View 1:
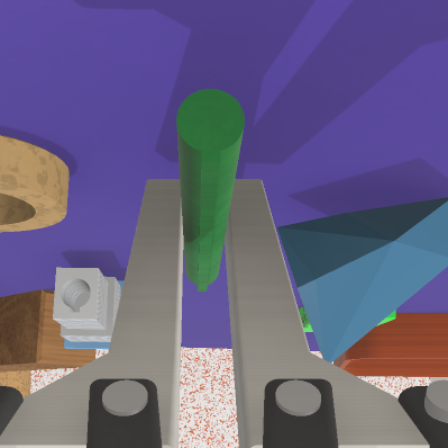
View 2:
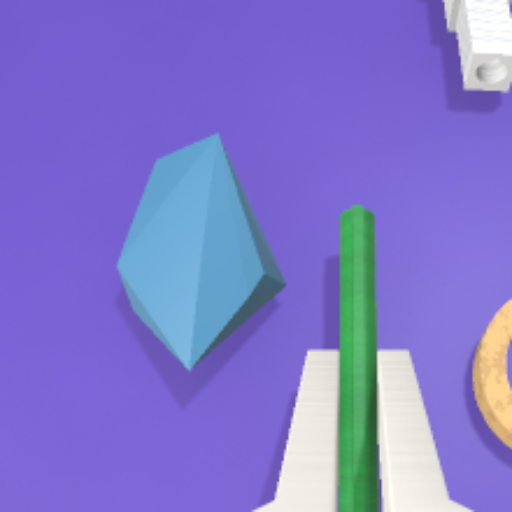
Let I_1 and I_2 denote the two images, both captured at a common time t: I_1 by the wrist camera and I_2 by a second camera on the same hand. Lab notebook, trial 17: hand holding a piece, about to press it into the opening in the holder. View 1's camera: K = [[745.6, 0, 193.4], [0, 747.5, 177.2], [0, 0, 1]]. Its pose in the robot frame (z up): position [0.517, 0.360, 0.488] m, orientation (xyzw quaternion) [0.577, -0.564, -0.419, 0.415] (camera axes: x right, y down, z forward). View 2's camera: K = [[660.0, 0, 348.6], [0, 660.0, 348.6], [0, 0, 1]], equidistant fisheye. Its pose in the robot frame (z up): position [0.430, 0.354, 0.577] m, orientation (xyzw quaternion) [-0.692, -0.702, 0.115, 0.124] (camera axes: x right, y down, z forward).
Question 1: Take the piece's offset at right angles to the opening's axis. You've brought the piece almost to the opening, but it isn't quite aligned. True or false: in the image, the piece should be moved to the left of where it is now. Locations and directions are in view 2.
False

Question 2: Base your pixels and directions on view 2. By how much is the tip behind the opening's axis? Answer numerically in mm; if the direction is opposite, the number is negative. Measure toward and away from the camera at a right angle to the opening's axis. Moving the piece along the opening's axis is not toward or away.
-7.0

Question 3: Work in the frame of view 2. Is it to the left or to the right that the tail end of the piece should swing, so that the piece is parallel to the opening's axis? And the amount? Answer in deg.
0 deg
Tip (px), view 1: (202, 269)
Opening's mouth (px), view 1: (75, 293)
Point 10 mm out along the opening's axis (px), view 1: (69, 287)
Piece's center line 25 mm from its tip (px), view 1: (203, 243)
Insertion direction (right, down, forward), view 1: [0.00, 0.30, 0.95]
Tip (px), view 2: (357, 216)
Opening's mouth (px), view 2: (491, 72)
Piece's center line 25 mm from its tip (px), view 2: (358, 328)
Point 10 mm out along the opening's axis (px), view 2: (496, 102)
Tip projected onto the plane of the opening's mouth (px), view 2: (356, 63)
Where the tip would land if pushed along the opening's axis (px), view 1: (200, 300)
